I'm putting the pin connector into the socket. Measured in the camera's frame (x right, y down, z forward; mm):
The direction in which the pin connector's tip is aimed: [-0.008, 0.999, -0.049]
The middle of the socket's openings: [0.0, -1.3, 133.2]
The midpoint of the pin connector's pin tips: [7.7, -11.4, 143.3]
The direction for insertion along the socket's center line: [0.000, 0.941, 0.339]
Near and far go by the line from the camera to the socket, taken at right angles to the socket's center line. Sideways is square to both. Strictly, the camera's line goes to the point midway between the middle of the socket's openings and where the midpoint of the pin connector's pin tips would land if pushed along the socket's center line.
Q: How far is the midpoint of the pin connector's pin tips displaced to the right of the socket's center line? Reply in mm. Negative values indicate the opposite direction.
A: 7

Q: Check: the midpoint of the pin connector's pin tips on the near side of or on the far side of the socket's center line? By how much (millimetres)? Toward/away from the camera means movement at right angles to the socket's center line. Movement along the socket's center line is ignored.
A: Far side, 13 mm

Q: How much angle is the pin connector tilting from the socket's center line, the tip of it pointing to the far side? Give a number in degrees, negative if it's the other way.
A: -23
